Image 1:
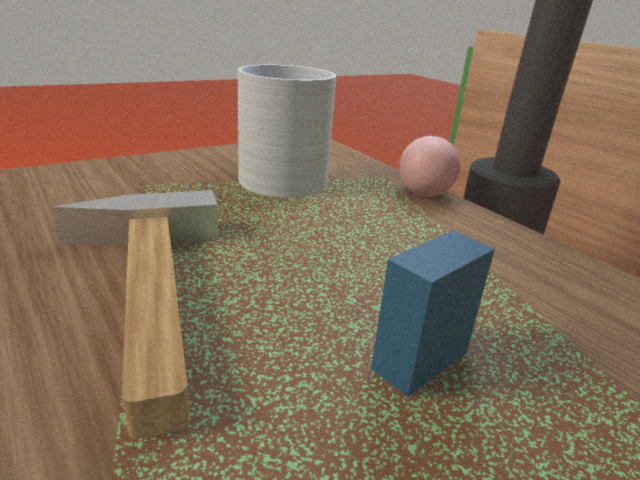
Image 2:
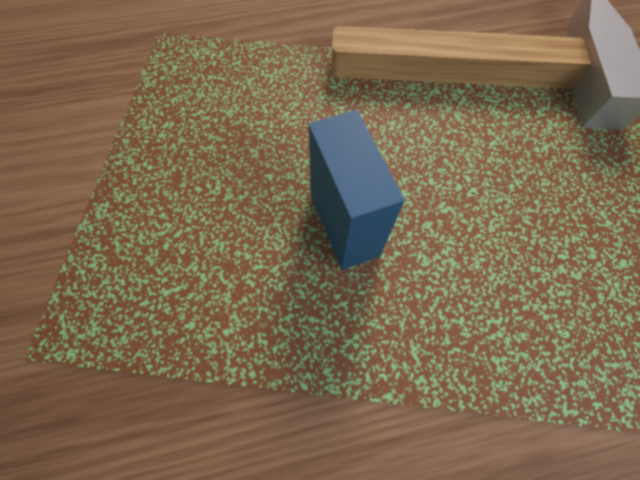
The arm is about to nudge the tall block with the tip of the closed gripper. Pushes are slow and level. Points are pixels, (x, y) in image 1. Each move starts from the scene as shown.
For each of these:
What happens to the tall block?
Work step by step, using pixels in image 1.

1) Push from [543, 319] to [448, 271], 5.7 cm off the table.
Center of mass: [431, 310]
The push is 5.7 cm up, and the edge of the base is 1.2 cm past the center of mass.
Tipping takes table friction over about 0.2, and most tables have more.
Answer: It starts to tip over.

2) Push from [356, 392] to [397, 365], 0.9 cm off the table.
Center of mass: [431, 310]
The line of the push goes through the center of mass.
That leaves almost no lever to turn it.
Answer: It slides along with almost no turn.

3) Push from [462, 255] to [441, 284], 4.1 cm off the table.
Center of mass: [431, 310]
The line of the push goes through the center of mass.
That leaves almost no lever to turn it.
Answer: It slides along with almost no turn.

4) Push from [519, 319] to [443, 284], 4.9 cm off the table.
Center of mass: [431, 310]
The push is 4.9 cm up, and the edge of the base is 1.2 cm past the center of mass.
Tipping takes table friction over about 0.2, and most tables have more.
Answer: It starts to tip over.

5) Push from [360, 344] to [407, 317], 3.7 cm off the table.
Center of mass: [431, 310]
The line of the push goes through the center of mass.
That leaves almost no lever to turn it.
Answer: It slides along with almost no turn.
